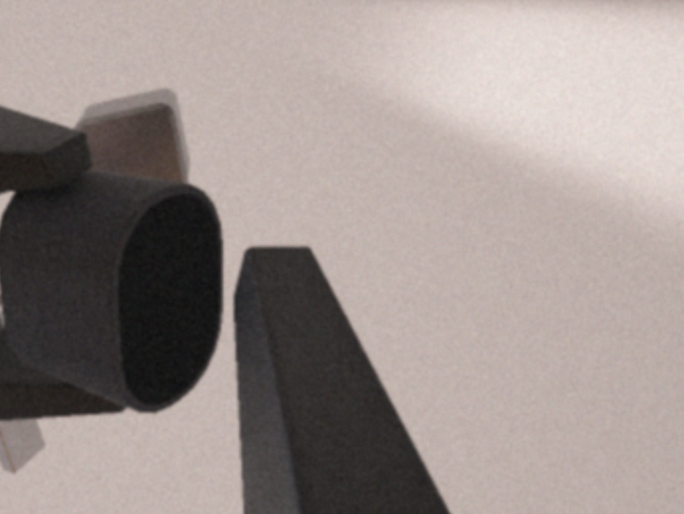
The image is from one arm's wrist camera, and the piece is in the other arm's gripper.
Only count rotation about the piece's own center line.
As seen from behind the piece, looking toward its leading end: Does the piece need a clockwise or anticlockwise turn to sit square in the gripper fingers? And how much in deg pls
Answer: clockwise, 10 degrees
